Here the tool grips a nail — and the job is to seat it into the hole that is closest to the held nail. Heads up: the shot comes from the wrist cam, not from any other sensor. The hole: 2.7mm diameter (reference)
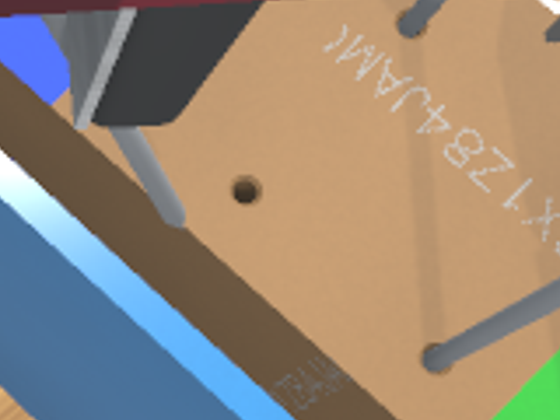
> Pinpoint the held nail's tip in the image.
(181, 227)

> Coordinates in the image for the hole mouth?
(245, 190)

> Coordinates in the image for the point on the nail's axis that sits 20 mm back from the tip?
(135, 148)

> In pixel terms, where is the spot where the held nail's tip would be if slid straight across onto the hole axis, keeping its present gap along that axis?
(261, 171)

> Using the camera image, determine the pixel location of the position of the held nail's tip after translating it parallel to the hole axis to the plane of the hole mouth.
(169, 244)

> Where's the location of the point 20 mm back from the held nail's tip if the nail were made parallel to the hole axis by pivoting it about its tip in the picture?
(229, 162)

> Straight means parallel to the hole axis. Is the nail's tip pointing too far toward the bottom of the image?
Yes

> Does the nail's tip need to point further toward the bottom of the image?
No

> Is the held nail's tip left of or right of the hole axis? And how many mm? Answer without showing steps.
8.6 mm left

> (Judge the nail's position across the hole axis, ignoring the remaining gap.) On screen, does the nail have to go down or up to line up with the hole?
Up

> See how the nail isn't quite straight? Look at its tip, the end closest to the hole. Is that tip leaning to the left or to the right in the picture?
Right

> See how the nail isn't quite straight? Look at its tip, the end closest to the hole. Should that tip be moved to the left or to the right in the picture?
Left
